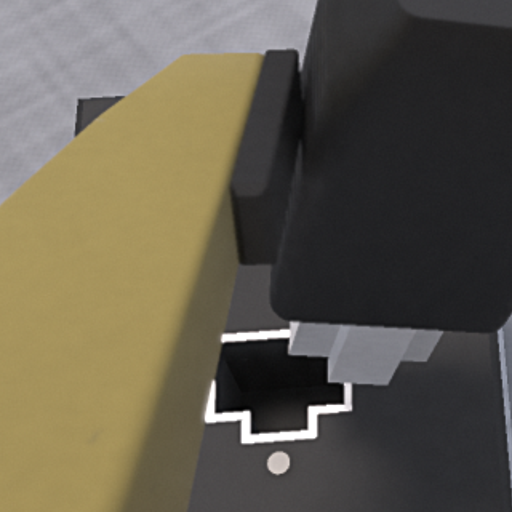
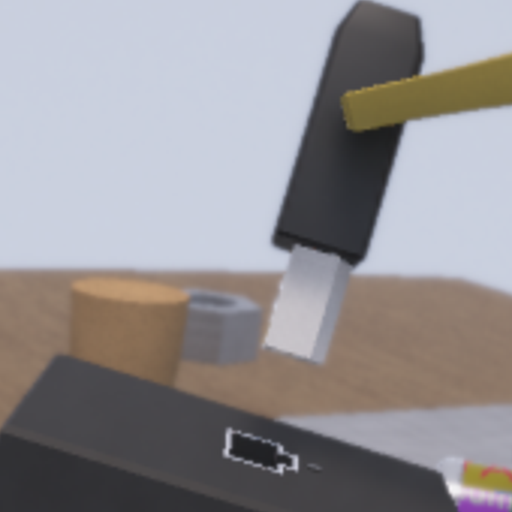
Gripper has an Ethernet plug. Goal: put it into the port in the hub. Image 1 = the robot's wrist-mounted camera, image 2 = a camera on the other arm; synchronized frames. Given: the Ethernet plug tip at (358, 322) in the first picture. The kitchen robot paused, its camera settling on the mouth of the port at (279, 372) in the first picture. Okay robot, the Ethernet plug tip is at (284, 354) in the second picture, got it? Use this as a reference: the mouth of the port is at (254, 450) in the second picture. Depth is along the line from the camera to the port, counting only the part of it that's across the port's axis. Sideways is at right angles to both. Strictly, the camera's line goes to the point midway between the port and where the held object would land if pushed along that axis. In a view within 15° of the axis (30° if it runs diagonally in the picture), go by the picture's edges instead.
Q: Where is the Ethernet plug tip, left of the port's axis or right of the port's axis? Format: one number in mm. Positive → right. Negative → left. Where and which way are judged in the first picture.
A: +7.9

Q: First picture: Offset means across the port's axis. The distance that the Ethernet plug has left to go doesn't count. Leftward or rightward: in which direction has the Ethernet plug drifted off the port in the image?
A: Rightward

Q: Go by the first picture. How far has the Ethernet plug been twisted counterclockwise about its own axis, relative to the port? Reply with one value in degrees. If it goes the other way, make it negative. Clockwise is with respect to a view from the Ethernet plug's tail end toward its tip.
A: -3

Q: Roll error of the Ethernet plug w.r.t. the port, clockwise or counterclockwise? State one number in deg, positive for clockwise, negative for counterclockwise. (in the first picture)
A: +3
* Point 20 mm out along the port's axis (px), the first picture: (246, 290)
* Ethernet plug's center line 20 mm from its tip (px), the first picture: (402, 219)
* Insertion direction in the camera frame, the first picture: [-0.01, 0.51, 0.86]
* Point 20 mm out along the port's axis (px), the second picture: (299, 314)
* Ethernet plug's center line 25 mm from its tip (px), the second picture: (335, 187)
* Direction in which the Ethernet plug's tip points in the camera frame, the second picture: [-0.29, 0.95, 0.06]
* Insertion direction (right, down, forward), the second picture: [-0.29, 0.91, 0.30]
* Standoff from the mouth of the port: 12.5 mm
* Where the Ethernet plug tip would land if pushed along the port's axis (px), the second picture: (257, 434)
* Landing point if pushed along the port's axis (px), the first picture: (369, 370)
